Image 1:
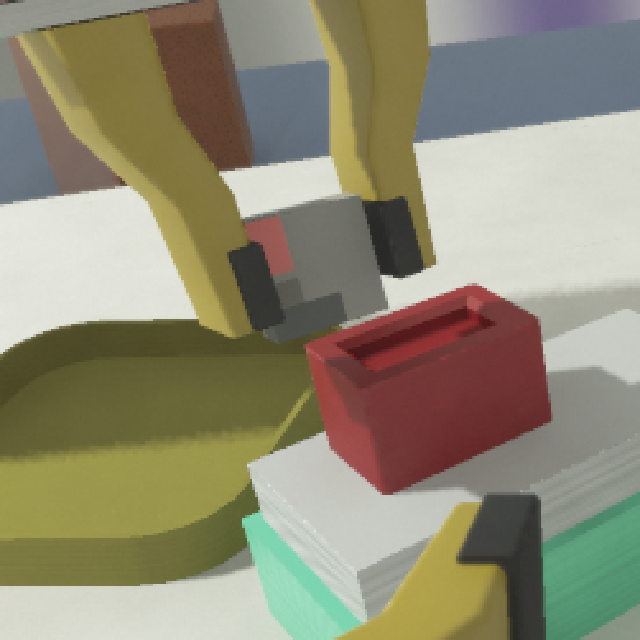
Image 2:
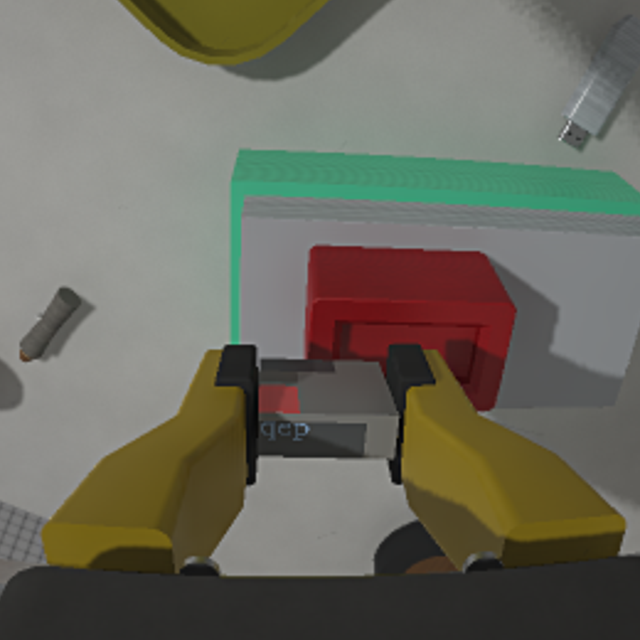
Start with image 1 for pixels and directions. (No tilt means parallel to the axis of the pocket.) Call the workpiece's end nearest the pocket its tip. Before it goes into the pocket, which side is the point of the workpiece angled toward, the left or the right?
It's angled toward the right.
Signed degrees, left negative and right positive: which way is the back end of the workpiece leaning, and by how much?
-3°
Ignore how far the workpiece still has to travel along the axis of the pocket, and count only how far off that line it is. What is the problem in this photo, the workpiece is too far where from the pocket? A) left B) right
A
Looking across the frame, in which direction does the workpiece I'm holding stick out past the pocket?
To the left.
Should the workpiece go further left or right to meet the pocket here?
right
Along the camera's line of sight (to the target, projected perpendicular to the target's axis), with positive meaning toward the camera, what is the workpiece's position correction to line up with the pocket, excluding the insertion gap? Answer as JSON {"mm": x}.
{"mm": -7.7}
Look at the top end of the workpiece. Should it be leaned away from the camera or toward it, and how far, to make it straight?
Toward the camera, 11 degrees
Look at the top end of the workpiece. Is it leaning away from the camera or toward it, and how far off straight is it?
Away from the camera, 11 degrees
